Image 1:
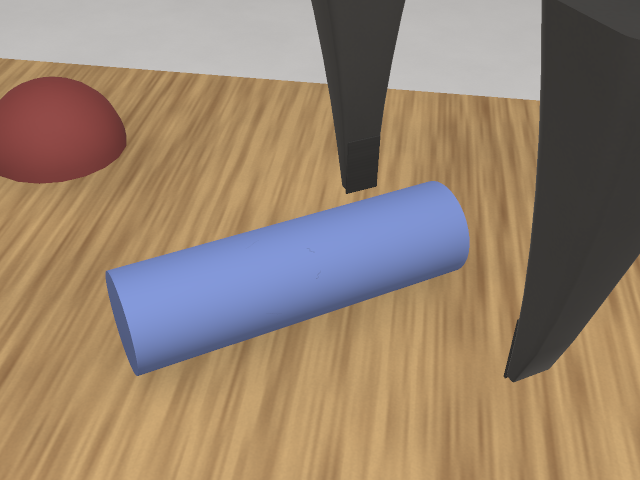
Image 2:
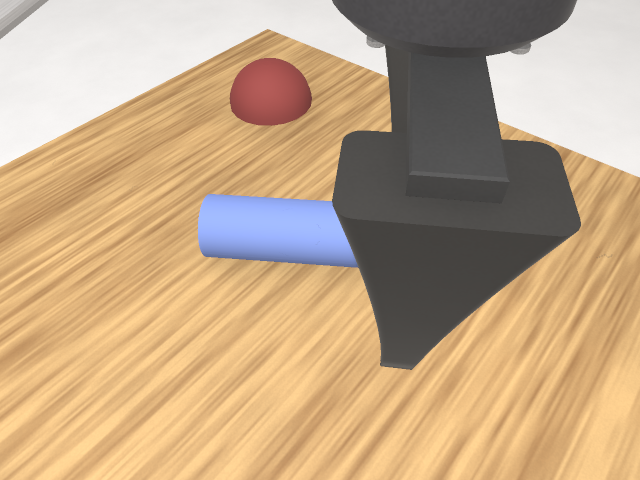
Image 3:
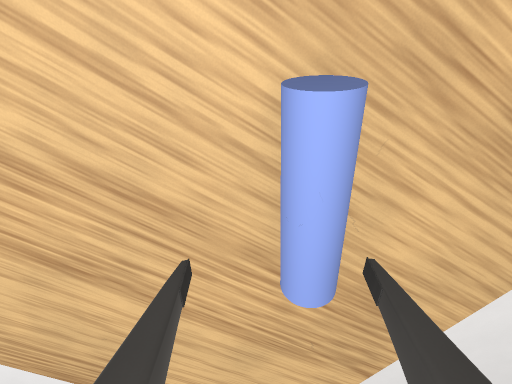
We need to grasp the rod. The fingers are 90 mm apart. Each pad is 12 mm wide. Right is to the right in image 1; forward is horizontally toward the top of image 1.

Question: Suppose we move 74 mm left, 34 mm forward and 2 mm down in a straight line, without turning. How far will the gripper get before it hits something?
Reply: About 61 mm
